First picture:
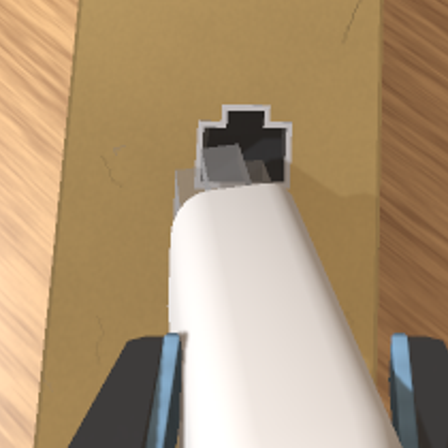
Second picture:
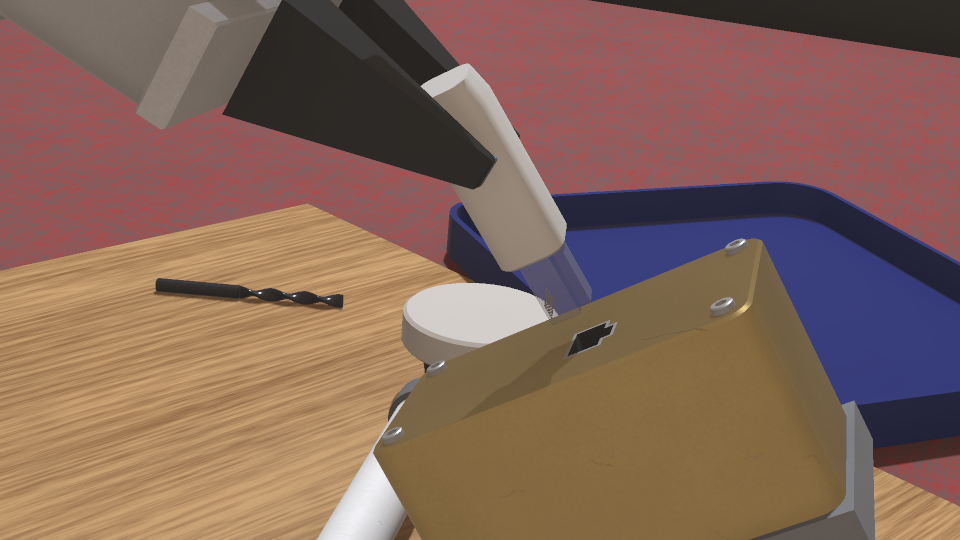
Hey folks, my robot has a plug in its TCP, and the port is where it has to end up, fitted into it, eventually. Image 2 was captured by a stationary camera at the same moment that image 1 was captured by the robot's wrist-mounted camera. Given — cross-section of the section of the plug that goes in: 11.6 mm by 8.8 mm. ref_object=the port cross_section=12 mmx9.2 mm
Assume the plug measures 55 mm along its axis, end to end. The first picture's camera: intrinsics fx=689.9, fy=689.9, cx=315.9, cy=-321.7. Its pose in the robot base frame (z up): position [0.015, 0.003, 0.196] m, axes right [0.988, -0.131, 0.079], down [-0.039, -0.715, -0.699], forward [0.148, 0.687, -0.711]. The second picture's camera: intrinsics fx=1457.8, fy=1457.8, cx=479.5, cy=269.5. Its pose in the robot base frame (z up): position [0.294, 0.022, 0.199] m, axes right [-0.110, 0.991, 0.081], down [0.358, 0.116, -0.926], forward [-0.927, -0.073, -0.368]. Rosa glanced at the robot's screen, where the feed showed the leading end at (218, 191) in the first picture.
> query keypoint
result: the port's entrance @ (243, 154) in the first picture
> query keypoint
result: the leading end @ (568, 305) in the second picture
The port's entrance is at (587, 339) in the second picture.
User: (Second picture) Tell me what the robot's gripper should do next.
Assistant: Tilt the plug's back end 2° to the right and 10° away from the viewer, pivoting on its leading end. Twist it 2° clockwise, as seen from its back end. Shift the plug 3.3 mm toward the viewer. Then guide it straight in.
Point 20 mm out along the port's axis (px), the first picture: (237, 236)
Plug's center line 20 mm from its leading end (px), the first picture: (240, 285)
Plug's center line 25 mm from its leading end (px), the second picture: (512, 208)
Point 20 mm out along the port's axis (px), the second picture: (543, 255)
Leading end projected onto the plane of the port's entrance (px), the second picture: (584, 336)
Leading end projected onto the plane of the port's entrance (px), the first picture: (222, 164)
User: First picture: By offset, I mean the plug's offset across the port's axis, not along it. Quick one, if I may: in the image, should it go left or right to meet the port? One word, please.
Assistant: right
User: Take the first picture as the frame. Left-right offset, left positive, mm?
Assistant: 2.9 mm
